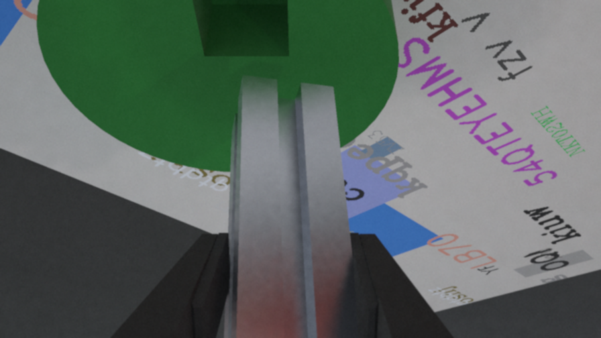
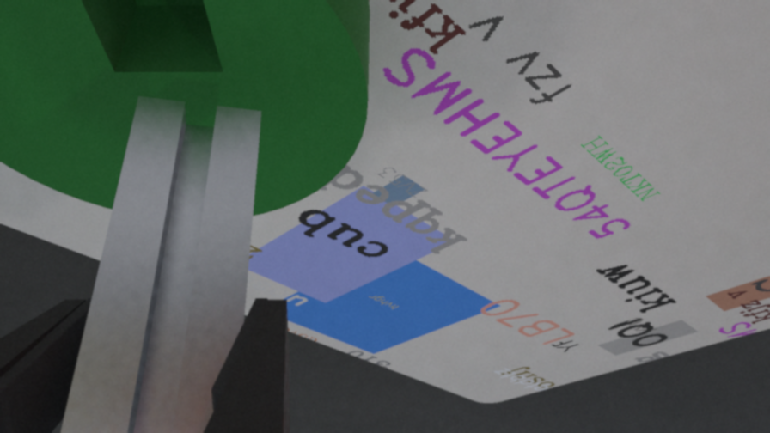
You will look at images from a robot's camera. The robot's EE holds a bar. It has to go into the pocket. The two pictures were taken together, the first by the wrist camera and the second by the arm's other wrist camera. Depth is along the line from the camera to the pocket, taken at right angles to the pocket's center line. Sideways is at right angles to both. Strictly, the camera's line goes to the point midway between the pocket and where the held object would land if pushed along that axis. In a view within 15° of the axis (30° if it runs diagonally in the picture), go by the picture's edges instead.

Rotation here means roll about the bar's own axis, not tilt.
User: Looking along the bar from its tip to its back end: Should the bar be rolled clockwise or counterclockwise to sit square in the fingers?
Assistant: Clockwise

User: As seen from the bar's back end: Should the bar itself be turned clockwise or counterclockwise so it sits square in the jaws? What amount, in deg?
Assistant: Counterclockwise, 13°

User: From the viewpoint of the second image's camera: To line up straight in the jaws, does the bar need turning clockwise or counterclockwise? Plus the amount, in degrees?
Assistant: Counterclockwise, 13°

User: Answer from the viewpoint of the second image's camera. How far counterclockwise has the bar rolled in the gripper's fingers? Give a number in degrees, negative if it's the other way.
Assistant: -13
